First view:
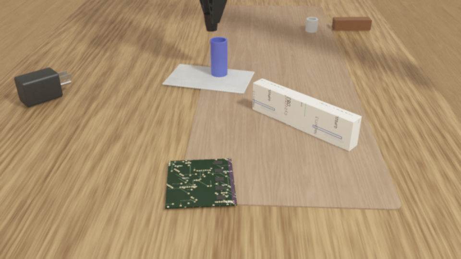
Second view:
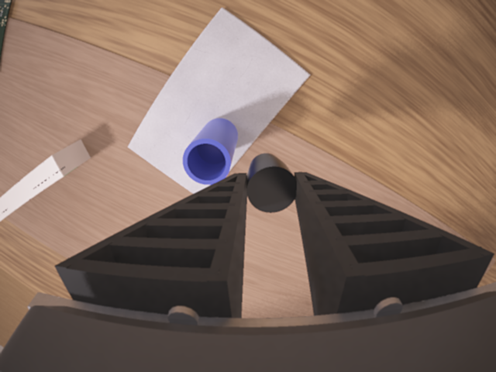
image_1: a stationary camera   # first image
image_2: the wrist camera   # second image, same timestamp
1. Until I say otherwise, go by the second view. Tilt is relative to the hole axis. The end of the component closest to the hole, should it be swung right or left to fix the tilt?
It should be swung right.
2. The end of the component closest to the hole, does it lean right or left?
It leans left.
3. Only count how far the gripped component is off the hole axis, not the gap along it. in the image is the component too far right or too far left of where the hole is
too far right
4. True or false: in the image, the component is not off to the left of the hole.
True
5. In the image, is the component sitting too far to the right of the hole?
Yes
